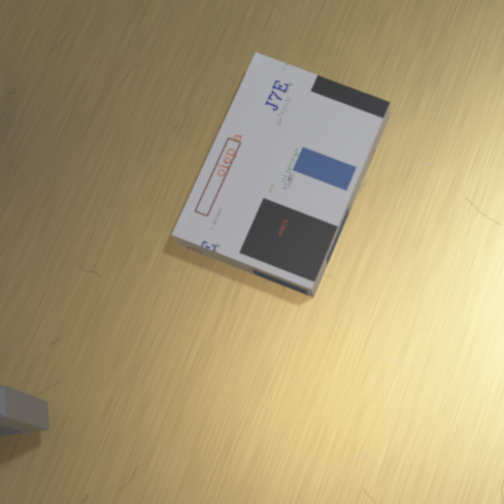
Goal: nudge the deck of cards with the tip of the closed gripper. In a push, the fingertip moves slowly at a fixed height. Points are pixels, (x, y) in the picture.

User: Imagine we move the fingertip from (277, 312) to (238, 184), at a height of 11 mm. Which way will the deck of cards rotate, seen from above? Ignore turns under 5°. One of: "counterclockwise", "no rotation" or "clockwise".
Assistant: clockwise
